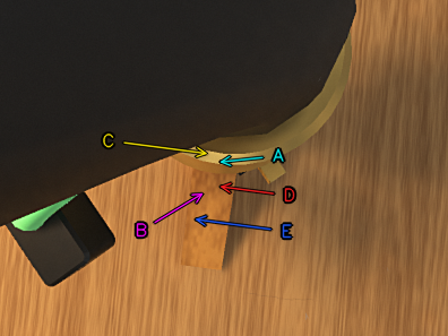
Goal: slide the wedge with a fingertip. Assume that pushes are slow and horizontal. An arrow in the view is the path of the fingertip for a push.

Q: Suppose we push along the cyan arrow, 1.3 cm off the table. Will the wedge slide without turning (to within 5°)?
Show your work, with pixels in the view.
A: The push goes from [262, 157] to [221, 161].
In the view, it goes mostly left.
The center of mass is at [211, 186].
The push's line passes above the center of mass.
Pushing left, above the center of mass, turns it counterclockwise.
Answer: No
